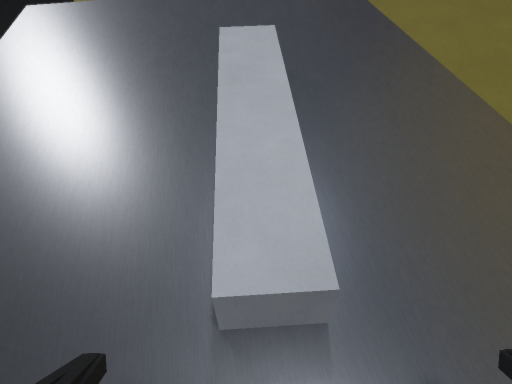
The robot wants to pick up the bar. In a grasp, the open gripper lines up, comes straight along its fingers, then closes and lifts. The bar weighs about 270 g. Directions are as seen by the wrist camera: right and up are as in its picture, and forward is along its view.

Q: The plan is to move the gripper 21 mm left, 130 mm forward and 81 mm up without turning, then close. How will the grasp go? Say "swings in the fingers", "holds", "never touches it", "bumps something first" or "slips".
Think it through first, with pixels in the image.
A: Open fingertips: (163, 128) and (316, 126)
Their height above the table: 11 mm
Way in: clear.
The fingers overlap it by 30 mm from their tips.
Width at the pads: 44 mm
Once gripped, the pads press on it head-on.
Weight: about 270 g
Center of mass: (256, 127)
The pads can hold that.
Answer: holds
